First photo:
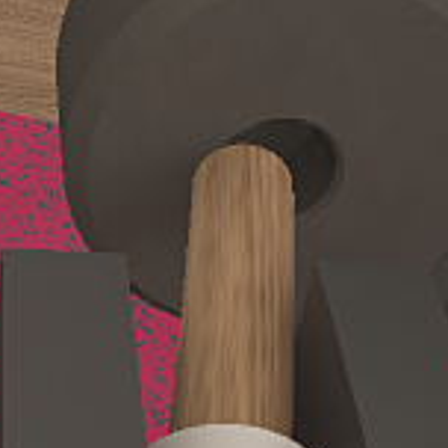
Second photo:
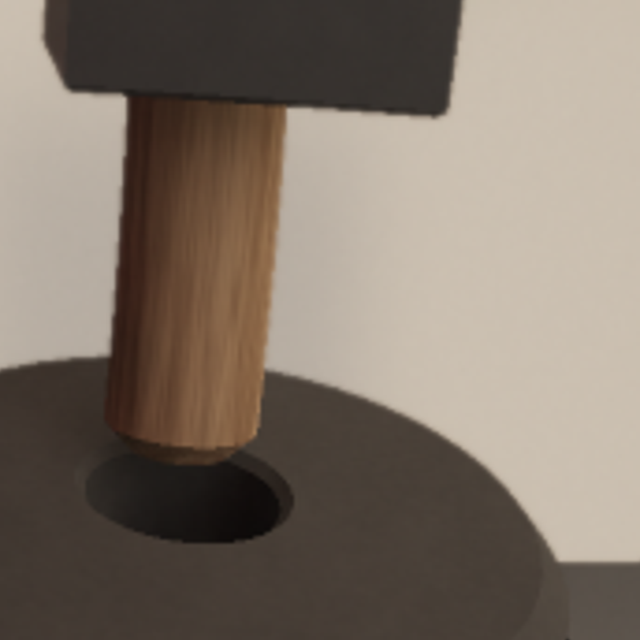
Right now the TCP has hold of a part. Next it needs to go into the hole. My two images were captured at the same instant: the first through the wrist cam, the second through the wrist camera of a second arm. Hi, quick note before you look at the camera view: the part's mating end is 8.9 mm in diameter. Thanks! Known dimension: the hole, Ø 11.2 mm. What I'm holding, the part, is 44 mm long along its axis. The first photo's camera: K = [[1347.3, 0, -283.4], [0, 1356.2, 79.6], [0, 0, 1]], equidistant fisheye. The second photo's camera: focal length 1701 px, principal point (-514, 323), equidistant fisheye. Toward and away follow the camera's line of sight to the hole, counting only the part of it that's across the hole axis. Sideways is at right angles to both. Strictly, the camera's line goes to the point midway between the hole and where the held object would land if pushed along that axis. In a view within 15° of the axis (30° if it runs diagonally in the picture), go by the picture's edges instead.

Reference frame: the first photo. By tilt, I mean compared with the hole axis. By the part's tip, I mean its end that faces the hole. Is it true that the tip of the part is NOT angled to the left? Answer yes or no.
yes
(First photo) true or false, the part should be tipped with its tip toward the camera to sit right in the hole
true
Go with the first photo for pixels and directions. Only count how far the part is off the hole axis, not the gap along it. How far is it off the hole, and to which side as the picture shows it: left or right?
3.1 mm to the left
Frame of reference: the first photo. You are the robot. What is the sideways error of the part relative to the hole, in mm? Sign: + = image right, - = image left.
-3.1 mm
